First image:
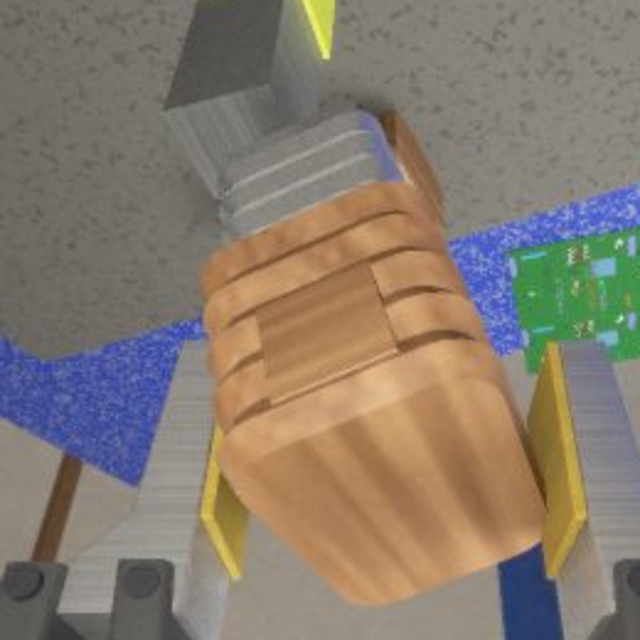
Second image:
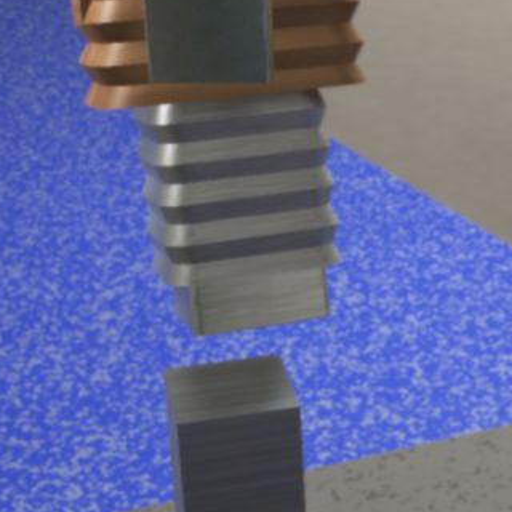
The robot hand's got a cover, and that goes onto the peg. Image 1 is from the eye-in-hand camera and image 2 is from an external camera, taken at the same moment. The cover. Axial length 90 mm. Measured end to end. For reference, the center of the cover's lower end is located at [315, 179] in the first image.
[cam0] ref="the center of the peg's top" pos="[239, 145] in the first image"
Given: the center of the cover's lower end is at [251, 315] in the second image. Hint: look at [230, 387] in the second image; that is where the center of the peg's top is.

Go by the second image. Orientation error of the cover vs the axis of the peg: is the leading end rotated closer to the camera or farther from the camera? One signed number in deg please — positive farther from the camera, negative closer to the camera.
-14
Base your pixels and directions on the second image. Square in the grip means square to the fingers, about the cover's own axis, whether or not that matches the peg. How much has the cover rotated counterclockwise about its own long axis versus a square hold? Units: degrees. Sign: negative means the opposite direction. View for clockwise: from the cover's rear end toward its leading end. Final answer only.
+19
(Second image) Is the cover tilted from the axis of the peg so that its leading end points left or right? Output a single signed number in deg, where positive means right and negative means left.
+3
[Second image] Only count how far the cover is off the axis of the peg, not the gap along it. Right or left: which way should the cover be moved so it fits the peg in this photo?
left
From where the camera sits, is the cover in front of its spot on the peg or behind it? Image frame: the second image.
behind
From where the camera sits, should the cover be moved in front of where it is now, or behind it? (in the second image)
in front
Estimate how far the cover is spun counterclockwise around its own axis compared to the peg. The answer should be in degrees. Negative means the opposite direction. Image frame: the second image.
+3
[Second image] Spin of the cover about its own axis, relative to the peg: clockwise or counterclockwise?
Counterclockwise
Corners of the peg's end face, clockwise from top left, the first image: [162, 111], [268, 83], [310, 176], [214, 199]
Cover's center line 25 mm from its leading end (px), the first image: [334, 246]
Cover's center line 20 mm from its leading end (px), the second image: [241, 228]
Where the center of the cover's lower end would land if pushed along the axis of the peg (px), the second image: [253, 349]
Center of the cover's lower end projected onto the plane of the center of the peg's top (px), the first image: [317, 156]
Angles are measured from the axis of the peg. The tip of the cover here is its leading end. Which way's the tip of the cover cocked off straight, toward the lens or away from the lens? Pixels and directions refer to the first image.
Away
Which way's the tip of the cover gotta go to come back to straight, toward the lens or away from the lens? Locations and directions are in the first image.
Toward
